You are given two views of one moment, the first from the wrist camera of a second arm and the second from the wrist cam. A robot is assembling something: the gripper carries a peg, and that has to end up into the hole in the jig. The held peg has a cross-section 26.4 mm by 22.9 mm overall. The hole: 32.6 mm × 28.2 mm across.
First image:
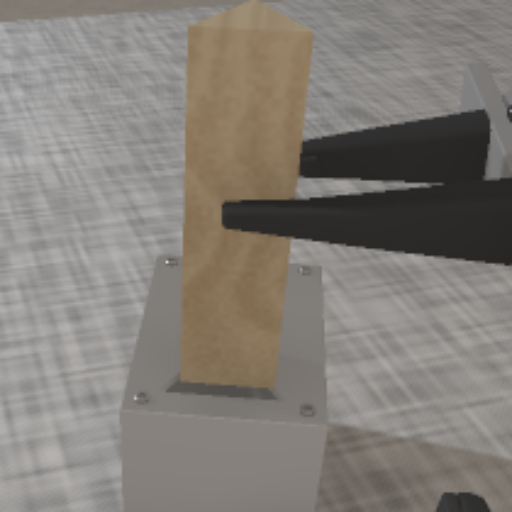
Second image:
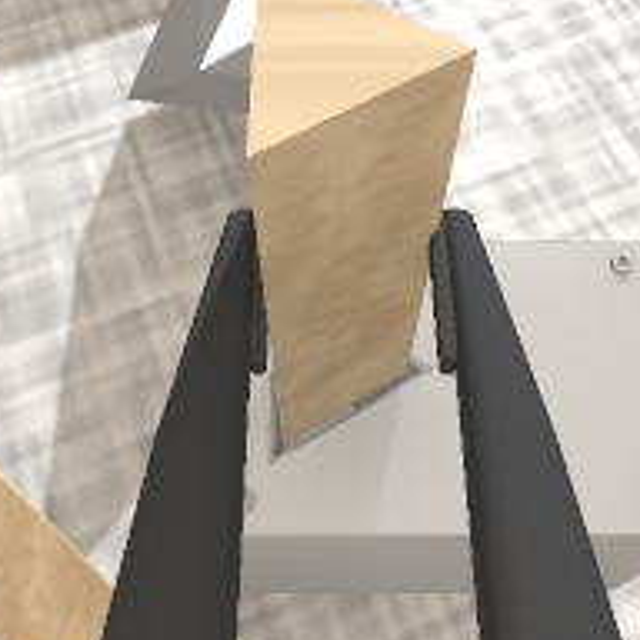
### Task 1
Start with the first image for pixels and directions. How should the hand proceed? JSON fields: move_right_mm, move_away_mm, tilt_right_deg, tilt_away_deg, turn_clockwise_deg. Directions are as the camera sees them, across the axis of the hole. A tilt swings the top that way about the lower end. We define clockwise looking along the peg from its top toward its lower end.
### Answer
{"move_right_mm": -1.4, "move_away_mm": 0.1, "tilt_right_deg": 0, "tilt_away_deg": 0, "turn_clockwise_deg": 0}
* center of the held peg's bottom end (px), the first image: [228, 368]
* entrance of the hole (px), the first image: [223, 373]
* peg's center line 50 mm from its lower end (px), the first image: [239, 208]
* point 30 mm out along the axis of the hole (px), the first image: [229, 283]
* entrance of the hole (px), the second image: [325, 368]
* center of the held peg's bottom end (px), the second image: [325, 372]
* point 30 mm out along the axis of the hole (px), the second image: [326, 303]
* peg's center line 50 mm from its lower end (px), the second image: [326, 249]
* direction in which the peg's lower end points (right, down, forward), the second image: [0.00, 0.57, 0.82]
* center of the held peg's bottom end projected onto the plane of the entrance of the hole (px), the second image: [325, 375]
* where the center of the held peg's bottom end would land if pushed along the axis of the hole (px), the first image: [228, 374]

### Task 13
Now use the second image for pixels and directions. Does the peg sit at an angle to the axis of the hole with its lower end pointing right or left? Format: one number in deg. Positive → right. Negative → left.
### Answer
0.0
